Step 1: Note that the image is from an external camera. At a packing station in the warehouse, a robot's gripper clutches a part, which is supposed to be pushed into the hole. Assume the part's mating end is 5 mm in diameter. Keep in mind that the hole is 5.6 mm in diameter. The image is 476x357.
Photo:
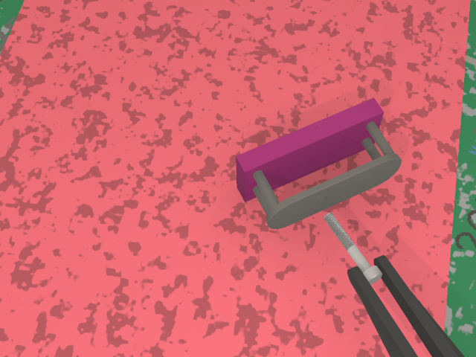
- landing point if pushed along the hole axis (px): [319, 200]

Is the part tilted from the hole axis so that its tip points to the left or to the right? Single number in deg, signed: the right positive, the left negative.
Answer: -5

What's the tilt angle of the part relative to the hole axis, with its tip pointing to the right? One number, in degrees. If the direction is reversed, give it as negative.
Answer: -5
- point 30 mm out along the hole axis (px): [353, 251]
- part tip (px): [327, 215]
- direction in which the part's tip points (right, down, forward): [-0.50, -0.74, 0.44]
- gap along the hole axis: 8.6 mm

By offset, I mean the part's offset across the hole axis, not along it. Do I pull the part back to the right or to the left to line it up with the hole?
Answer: right

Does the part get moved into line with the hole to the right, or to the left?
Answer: right
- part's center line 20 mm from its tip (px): [351, 248]
